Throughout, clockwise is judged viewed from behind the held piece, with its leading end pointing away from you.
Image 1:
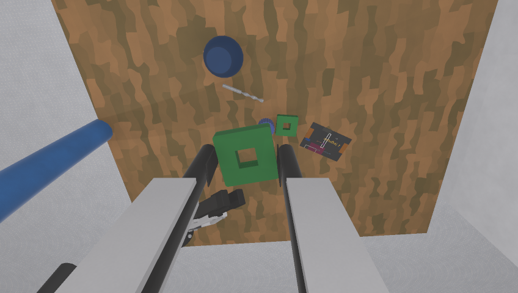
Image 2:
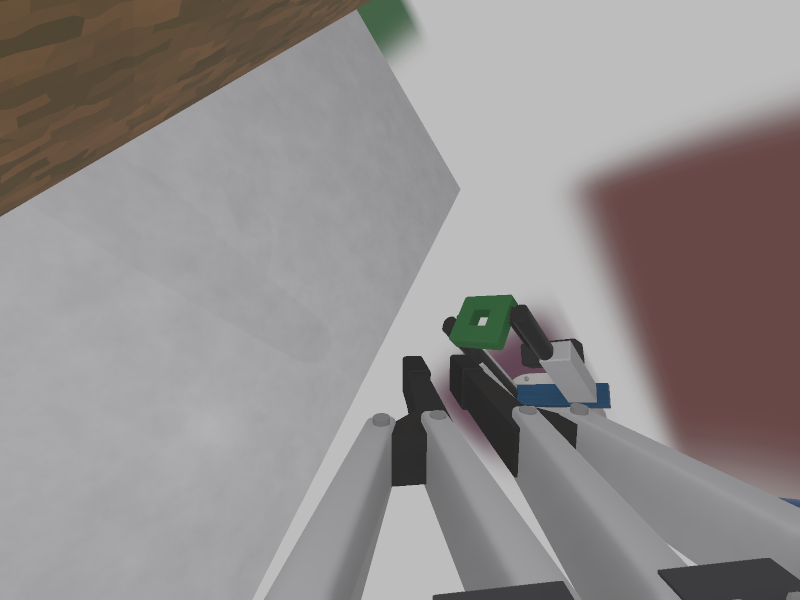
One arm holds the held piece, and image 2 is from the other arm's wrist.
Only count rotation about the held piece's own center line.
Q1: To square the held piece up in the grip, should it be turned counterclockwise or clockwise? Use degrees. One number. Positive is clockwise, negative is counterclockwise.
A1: 10.6
